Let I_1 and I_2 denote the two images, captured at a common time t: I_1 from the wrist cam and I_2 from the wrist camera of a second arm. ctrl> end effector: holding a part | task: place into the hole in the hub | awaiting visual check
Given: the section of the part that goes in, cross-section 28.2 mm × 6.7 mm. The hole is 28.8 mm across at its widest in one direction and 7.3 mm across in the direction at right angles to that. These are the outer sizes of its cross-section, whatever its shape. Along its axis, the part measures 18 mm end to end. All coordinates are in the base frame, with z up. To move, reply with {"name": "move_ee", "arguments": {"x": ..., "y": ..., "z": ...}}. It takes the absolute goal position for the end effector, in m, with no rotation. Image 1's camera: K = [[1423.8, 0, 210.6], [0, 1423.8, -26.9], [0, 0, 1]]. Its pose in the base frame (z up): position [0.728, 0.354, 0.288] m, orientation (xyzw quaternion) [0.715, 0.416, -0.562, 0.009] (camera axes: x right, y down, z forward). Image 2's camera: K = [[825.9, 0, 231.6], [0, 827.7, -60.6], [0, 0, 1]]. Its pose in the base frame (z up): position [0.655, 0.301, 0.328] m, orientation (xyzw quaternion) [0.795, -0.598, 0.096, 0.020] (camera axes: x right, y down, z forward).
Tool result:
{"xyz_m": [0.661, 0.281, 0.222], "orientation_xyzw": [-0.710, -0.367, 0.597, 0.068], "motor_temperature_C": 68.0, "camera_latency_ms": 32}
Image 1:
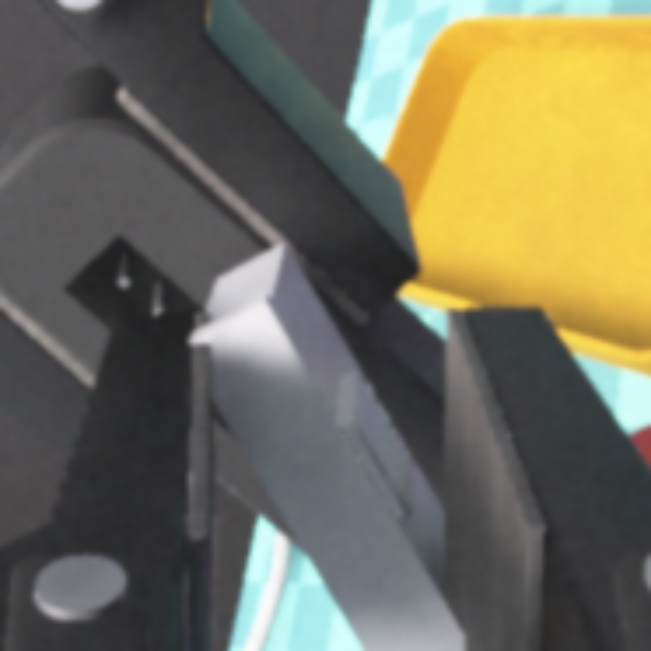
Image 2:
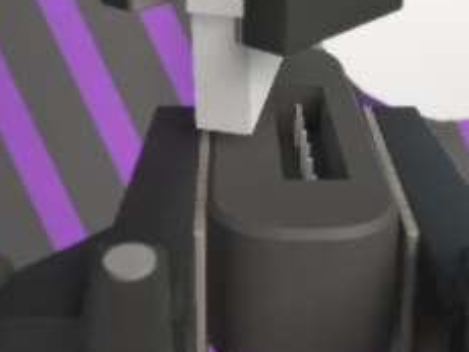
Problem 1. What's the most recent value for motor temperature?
68.0 C
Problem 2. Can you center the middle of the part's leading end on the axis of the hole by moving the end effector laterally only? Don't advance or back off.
{"name": "move_ee", "arguments": {"x": 0.660, "y": 0.276, "z": 0.231}}
